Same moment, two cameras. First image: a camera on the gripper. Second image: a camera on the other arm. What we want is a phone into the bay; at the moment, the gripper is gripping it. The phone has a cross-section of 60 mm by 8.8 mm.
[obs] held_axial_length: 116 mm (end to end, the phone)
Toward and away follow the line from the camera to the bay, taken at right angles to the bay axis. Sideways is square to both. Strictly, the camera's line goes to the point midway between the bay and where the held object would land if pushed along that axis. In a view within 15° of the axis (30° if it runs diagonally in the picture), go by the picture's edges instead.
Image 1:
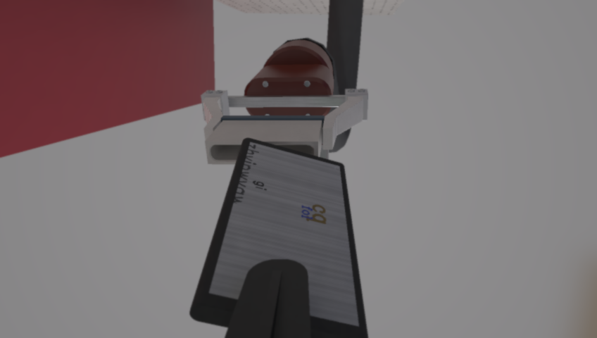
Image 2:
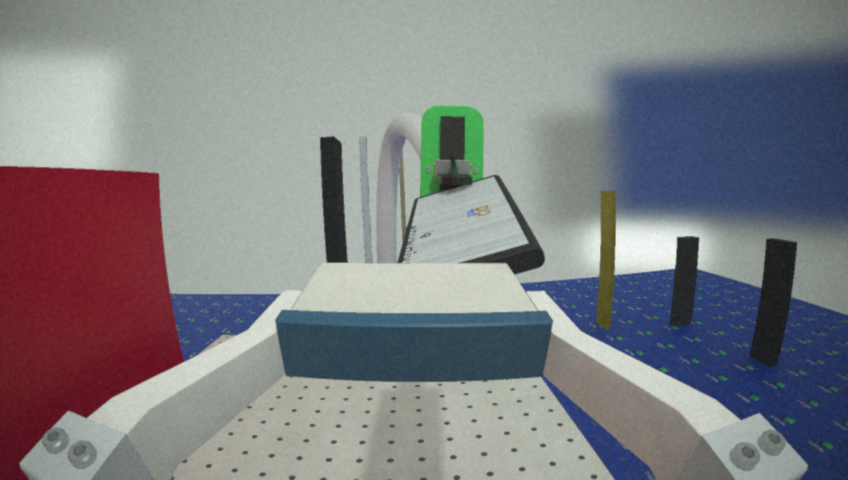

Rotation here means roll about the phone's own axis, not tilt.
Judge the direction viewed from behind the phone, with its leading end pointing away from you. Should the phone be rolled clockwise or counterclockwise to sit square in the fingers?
Counterclockwise
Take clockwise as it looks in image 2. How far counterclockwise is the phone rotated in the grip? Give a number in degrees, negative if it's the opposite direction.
18.7
